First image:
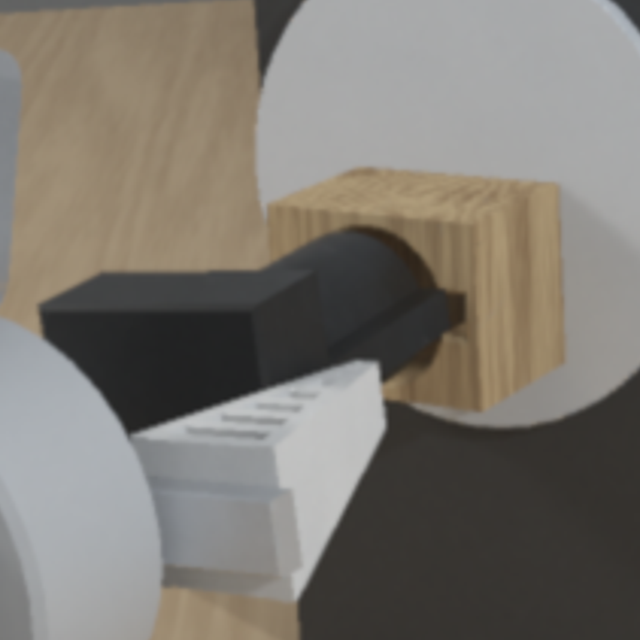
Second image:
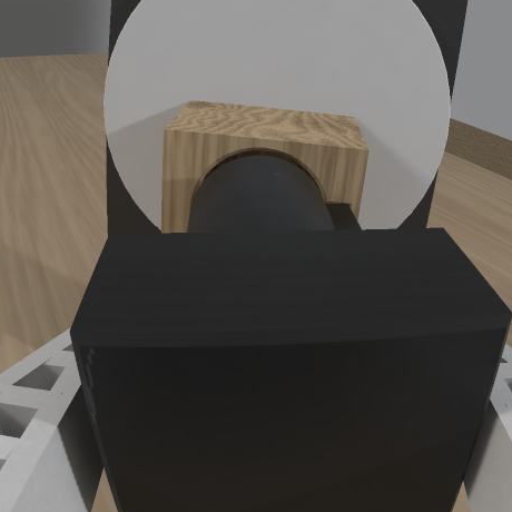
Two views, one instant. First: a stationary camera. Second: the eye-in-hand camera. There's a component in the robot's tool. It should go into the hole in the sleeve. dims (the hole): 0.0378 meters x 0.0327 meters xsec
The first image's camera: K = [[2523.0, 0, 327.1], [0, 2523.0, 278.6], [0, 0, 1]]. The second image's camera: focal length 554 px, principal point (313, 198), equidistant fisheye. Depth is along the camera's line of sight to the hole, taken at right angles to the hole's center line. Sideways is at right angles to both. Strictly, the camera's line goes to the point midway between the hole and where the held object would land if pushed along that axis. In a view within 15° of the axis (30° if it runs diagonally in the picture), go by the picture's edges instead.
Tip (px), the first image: (354, 307)
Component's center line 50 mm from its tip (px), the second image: (275, 348)
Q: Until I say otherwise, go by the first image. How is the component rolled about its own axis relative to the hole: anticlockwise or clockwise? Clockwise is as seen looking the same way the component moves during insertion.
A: Anticlockwise
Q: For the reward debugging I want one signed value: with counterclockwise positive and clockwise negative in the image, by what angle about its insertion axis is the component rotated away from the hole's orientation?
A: 4.3°
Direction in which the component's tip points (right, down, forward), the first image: [0.45, -0.27, 0.85]
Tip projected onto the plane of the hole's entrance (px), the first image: (371, 298)
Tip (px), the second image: (257, 218)
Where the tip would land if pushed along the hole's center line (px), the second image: (259, 208)
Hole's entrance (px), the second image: (258, 214)
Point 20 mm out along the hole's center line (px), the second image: (253, 251)
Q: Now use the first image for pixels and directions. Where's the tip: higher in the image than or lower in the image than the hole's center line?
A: Higher
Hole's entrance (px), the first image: (372, 306)
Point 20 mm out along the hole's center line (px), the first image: (317, 333)
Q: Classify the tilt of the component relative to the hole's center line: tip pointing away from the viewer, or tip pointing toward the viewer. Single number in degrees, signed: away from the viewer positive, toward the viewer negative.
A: 5.9
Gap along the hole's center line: 6 mm
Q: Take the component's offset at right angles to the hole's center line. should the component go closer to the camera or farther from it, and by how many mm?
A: farther from the camera, 1 mm
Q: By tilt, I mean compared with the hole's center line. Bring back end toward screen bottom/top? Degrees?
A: Toward screen top, 3.2°
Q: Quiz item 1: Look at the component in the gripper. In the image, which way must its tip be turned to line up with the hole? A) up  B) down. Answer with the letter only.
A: B
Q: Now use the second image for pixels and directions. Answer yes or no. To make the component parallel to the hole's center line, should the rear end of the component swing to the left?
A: Yes
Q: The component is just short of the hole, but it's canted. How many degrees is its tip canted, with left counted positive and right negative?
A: +6.7°
